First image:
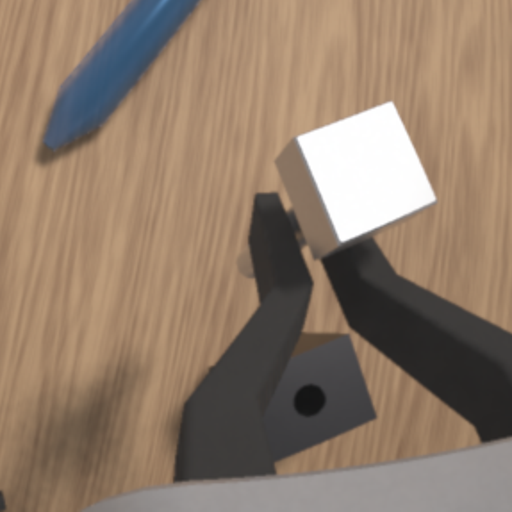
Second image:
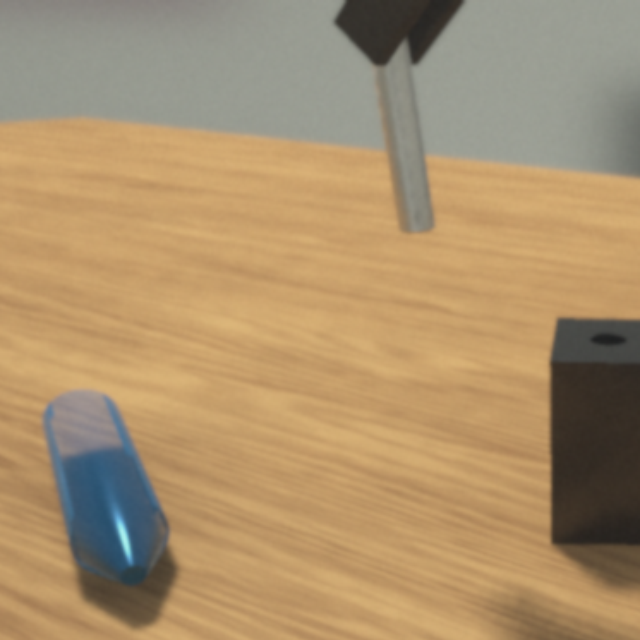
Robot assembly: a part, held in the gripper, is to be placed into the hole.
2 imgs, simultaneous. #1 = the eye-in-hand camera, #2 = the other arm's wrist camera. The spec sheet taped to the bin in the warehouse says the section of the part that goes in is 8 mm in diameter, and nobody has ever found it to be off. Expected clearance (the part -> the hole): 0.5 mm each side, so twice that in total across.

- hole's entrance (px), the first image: (309, 400)
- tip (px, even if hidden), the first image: (252, 262)
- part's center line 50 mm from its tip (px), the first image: (312, 215)
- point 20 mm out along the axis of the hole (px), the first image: (333, 407)
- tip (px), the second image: (417, 230)
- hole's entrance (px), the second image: (608, 339)
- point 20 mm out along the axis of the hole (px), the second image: (609, 260)
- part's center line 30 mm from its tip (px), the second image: (395, 88)
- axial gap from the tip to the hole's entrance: 28.0 mm
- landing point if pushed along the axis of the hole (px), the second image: (426, 348)
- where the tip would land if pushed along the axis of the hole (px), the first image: (229, 270)

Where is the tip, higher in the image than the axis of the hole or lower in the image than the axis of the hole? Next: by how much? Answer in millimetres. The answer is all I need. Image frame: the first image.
higher, 38.8 mm

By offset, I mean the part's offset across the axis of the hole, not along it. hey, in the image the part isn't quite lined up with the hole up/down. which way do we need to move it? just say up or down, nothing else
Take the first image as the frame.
down

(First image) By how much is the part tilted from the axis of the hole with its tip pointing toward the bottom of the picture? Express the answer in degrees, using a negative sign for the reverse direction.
6

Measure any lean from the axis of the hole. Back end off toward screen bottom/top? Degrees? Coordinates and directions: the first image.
Toward screen top, 6°

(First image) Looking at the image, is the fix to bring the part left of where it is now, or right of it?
The fix is to bring it right.

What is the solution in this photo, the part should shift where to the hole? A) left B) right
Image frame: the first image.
B
